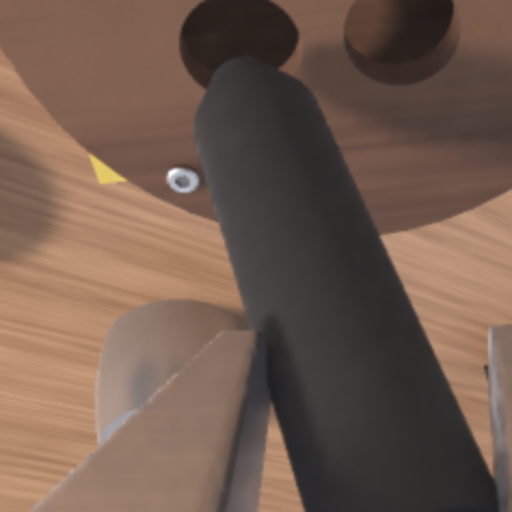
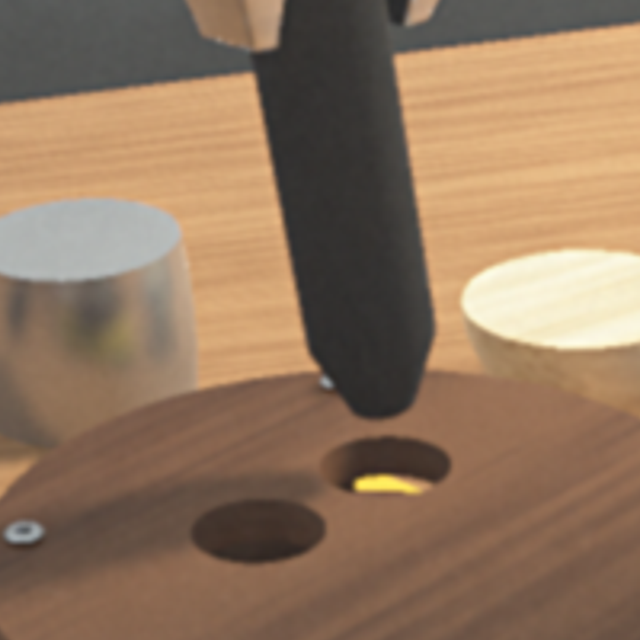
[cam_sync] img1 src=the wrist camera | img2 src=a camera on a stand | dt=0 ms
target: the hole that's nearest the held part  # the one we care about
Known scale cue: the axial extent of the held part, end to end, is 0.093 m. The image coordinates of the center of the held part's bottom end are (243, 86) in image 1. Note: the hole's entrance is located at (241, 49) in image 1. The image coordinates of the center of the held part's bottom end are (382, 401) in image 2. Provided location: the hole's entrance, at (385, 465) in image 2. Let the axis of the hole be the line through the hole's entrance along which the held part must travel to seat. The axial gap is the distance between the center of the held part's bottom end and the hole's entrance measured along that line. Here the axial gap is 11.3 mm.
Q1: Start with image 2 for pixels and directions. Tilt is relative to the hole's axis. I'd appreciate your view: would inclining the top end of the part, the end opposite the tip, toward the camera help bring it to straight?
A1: No
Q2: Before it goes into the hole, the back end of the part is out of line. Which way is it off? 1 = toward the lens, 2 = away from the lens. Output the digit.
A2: 1
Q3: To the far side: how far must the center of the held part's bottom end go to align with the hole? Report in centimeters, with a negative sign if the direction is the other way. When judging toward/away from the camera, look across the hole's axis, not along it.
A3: -0.02
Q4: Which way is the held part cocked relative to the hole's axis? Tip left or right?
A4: Right
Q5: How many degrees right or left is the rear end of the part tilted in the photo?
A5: 7° left.
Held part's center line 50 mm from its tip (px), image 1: (319, 287)
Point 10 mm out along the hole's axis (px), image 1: (242, 81)
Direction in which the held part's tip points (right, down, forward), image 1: [-0.34, -0.71, 0.62]
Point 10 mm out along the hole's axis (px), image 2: (384, 409)
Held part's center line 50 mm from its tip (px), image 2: (333, 119)
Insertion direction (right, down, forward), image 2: [0.09, 0.86, 0.50]
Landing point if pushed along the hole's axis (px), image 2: (384, 465)
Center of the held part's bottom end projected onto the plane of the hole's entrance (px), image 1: (241, 50)
